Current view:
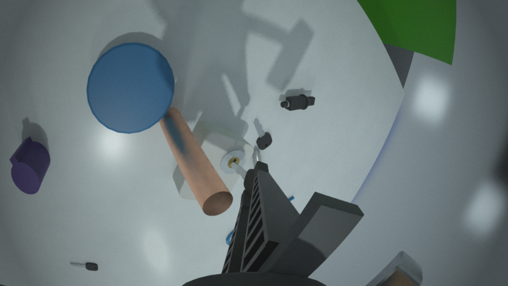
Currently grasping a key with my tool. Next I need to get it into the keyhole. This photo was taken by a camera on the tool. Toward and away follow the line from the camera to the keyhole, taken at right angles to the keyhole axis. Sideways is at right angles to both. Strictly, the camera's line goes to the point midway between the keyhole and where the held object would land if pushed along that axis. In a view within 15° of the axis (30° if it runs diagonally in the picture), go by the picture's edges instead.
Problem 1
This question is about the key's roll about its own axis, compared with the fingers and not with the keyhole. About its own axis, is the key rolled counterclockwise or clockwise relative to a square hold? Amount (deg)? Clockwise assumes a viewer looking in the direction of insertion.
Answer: Unclear from this view: probably between 33° clockwise and 9° counterclockwise. A closer look or another angle would help.
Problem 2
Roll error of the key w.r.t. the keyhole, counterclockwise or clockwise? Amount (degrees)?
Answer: Unclear from this view: somewhere between 14° clockwise and 28° counterclockwise. I'd look again from closer, or from another side.
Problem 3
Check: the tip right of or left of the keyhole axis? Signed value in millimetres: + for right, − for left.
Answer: -3
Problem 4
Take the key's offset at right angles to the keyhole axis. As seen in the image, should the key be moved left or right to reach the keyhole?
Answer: Right
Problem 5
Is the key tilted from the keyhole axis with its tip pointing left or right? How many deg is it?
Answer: 6° left
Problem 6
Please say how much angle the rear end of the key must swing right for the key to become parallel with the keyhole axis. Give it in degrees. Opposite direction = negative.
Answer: -6
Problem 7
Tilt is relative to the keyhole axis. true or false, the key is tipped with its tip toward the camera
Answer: false
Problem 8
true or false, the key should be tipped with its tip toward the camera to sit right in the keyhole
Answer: true
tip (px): (231, 164)
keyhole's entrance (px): (233, 162)
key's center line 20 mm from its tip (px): (242, 172)
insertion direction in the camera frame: [-0.54, -0.45, 0.71]
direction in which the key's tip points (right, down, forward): [-0.59, -0.34, 0.73]
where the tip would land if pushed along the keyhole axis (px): (231, 163)
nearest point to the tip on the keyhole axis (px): (234, 163)
